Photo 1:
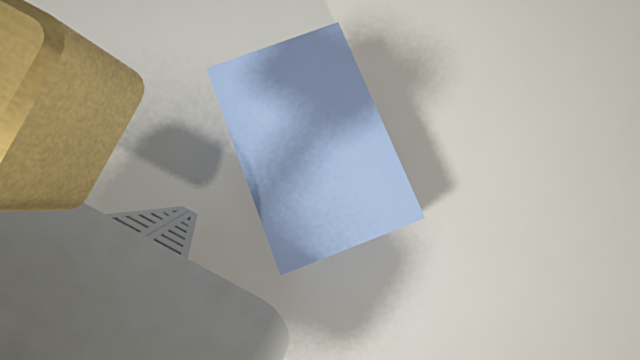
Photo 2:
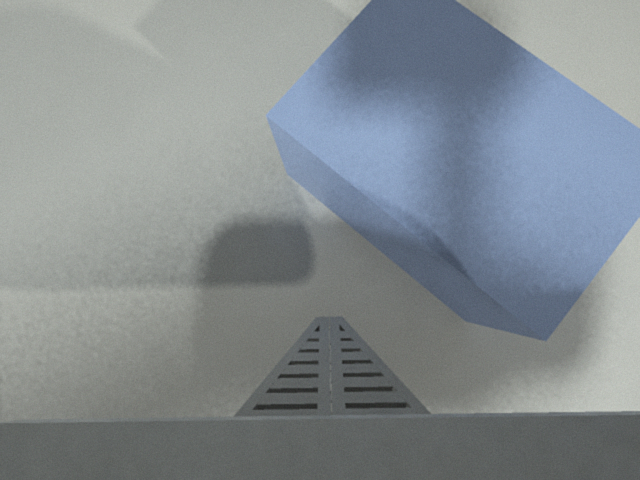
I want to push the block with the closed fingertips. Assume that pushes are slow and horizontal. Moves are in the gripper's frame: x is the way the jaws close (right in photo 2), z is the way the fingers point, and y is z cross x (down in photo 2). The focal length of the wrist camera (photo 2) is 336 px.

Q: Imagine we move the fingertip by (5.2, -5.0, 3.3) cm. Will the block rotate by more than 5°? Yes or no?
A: Yes

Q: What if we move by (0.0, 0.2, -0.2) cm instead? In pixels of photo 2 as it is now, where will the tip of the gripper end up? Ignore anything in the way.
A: (329, 334)

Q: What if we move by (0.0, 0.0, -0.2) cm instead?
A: (329, 329)
